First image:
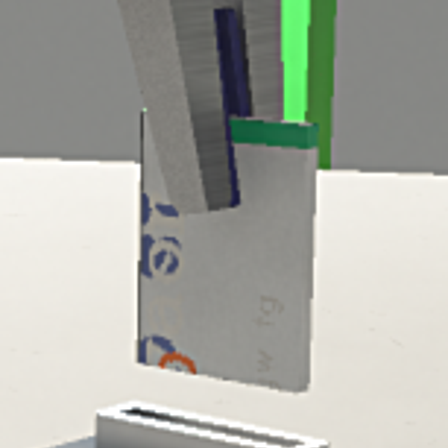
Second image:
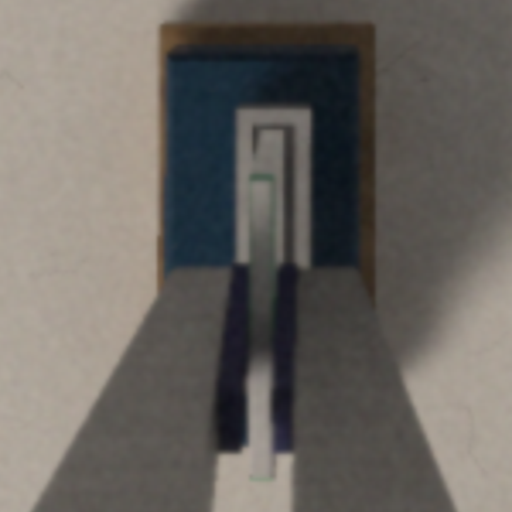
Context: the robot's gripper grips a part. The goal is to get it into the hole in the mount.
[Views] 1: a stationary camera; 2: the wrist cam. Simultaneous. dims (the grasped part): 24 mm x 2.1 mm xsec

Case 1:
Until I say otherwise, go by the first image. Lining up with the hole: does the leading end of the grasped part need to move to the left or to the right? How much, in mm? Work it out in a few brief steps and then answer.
Leading end at [220, 377], hole at [209, 426]
Gap along the axis ≈ 6.5 mm
Pushed straight in, it lands at [218, 428]
Its miss has a component of 9.5 px to the right
Scale that way ≈ 8.38 px/mm
Offset = 9.5 / 8.38 = 1.1 mm
So: left, 1.1 mm
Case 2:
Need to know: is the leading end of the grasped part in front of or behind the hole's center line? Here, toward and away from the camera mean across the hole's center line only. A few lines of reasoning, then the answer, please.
Leading end at [220, 377], hole at [209, 426]
Gap along the axis ≈ 6.5 mm
Pushed straight in, it lands at [218, 428]
Its miss has a component of 1.7 px toward the viewer
Scale that way ≈ 1.98 px/mm
Offset = 1.7 / 1.98 = 0.9 mm
So: in front
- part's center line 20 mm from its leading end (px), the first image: [224, 215]
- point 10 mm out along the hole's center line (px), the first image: [211, 347]
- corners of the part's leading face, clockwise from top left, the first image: [136, 364], [147, 361], [309, 391], [298, 394]
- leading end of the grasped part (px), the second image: [272, 250]
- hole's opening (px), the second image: [273, 251]
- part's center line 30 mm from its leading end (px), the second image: [262, 323]
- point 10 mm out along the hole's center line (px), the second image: [270, 271]
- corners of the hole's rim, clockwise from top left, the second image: [252, 124], [294, 124], [294, 378], [252, 378]
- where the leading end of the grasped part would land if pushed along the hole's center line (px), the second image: [273, 237]
